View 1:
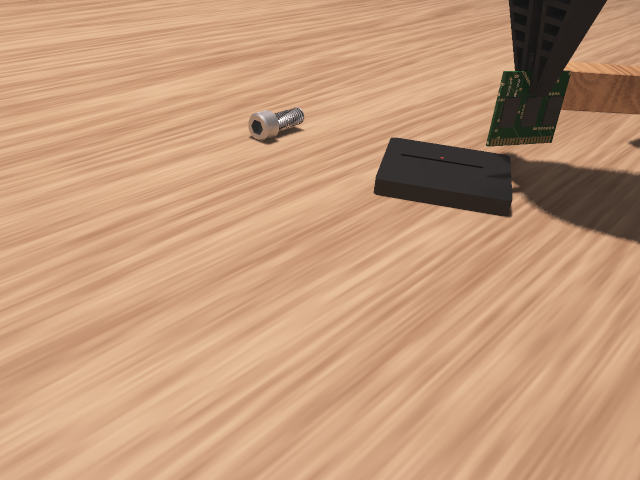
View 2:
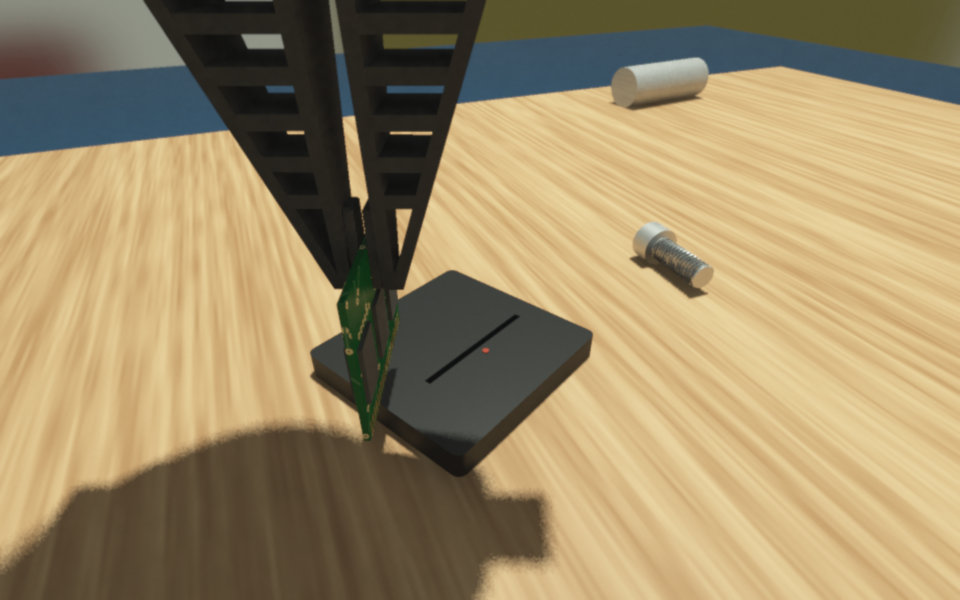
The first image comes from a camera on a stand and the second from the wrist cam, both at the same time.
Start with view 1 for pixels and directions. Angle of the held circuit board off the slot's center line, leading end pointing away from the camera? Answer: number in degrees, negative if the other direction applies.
-2

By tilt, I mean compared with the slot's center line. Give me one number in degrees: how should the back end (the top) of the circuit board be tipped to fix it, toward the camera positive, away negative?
+2°

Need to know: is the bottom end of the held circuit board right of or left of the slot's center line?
Right

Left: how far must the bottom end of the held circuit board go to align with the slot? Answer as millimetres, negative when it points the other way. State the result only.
36.6

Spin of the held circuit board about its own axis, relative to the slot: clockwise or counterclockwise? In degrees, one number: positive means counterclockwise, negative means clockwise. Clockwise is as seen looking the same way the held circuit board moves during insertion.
39

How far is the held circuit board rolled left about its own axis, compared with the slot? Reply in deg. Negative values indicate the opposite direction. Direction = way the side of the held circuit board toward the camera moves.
-39
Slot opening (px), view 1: (441, 161)
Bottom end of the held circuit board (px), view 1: (519, 144)
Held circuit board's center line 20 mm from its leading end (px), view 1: (529, 105)
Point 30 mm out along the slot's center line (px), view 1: (451, 105)
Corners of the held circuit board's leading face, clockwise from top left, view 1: (486, 145), (549, 141), (551, 142), (488, 146)
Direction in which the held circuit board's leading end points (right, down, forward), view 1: [-0.12, 0.89, 0.45]
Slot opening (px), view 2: (476, 346)
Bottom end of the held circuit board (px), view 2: (384, 373)
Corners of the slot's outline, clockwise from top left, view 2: (424, 380), (515, 314), (520, 316), (429, 384)
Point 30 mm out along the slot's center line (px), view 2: (475, 261)
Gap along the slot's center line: 14.9 mm
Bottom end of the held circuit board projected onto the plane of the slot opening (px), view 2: (390, 415)
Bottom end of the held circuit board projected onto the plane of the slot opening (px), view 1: (513, 171)

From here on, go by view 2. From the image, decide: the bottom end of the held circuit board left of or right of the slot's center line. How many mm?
Left, 25.7 mm

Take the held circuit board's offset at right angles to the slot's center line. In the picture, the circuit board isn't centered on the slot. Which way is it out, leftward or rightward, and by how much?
Leftward, 25.7 mm

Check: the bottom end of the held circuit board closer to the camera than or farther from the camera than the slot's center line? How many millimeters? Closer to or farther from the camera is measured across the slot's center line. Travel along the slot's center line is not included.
Closer, 26.3 mm

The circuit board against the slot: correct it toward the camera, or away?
away

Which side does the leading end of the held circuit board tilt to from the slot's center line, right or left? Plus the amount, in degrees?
0 degrees
